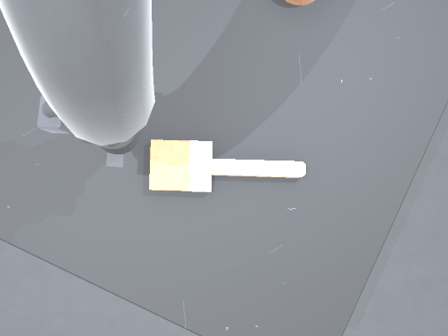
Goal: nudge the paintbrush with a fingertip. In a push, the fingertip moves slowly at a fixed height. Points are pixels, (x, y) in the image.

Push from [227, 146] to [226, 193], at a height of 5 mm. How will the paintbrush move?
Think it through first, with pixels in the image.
In the image, it goes mostly down.
The center of mass is at [208, 166].
The push's line passes right of the center of mass.
Pushing down, right of the center of mass, turns it clockwise.
Answer: It slides, and turns clockwise by about 35° (seen from above).
